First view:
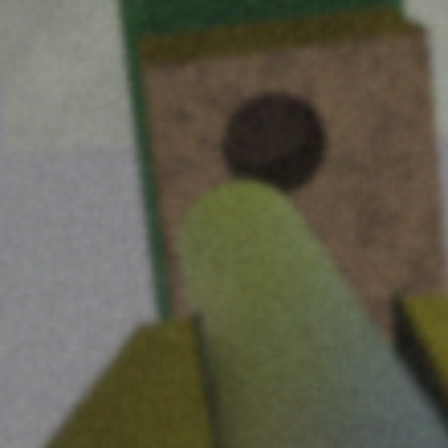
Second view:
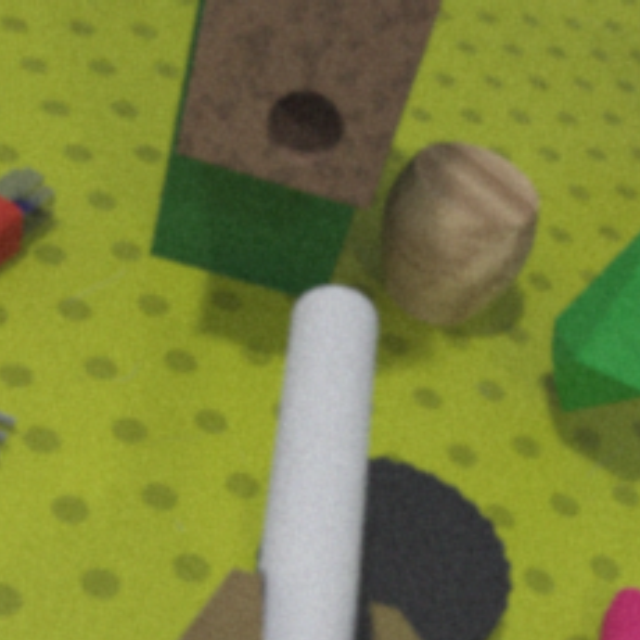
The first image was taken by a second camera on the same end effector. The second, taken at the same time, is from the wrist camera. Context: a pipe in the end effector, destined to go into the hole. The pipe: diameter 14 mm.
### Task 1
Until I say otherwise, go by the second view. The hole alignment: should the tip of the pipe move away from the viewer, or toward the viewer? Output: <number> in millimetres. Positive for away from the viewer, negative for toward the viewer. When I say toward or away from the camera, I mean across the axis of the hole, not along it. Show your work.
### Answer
Leading end at [334, 321], hole at [304, 127]
Gap along the axis ≈ 56.1 mm
Pushed straight in, it lands at [350, 137]
Its miss has a component of 3.2 px away from the viewer
Scale that way ≈ 4.96 px/mm
Offset = 3.2 / 4.96 = 0.6 mm
Answer: -0.6
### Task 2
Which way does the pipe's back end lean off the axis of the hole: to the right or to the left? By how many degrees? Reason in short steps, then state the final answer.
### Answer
Leading end at [334, 321]
50 mm back along its center line: [310, 558]
If it were straight, that would be at [315, 548]
The difference has a component of 3.9 px to the left
At about 7.13 px/mm, that's 3.9 / 7.13 = 0.5 mm
Its back end leans asin(0.5 / 50) = 1° that way, so its leading end points to the right
Answer: 1 degree left
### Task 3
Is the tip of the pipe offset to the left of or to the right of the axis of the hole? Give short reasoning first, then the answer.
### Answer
Leading end at [334, 321], hole at [304, 127]
Gap along the axis ≈ 56.1 mm
Pushed straight in, it lands at [350, 137]
Its miss has a component of 46.6 px to the right
Scale that way ≈ 5.22 px/mm
Offset = 46.6 / 5.22 = 8.9 mm
Answer: right
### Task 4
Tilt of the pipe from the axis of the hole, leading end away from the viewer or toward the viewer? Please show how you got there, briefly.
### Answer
If it were straight, the pipe would be seen about 38° from end-on
It's seen about 40° from end-on
Its back end leans 40 - 38 = 2° away from the viewer, so its leading end points toward the viewer
Answer: toward
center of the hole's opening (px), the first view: [275, 143]
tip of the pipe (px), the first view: [242, 245]
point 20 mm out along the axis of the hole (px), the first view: [289, 168]
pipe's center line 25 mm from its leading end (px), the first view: [261, 291]
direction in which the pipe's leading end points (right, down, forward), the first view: [-0.03, -0.22, 0.98]
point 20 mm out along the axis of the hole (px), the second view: [297, 187]
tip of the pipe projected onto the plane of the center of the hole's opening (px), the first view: [212, 158]
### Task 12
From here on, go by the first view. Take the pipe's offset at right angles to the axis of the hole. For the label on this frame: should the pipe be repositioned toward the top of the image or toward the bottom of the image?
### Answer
Top
